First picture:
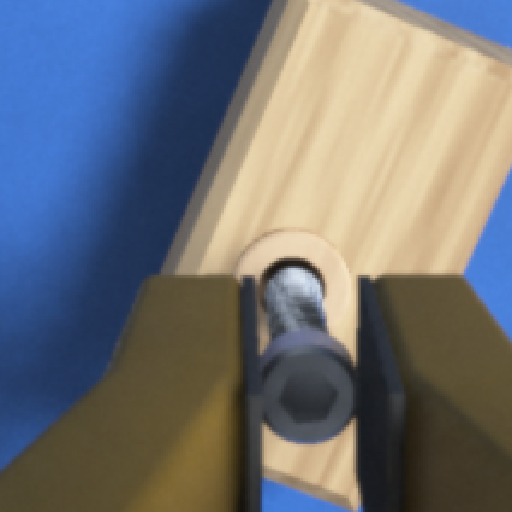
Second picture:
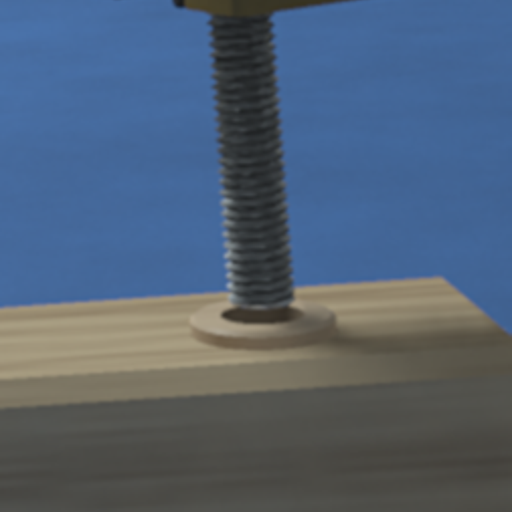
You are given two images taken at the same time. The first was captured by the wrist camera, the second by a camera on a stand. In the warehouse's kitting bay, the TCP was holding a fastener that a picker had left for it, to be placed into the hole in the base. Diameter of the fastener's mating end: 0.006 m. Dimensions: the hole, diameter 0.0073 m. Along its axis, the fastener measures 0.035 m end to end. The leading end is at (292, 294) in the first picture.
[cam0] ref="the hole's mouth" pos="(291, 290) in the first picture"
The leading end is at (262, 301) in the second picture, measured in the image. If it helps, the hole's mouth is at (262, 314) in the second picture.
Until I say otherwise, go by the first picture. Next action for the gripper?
It's lined up and straight, so push it straight in.

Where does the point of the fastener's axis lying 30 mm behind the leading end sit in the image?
(305, 380)

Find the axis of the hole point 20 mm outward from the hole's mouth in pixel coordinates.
(298, 343)

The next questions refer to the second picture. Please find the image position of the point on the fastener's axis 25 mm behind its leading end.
(241, 30)

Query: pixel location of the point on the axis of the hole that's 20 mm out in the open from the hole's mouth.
(245, 97)

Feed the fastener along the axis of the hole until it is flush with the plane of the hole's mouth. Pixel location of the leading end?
(263, 313)

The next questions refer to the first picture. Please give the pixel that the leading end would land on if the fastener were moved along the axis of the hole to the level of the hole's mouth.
(292, 291)
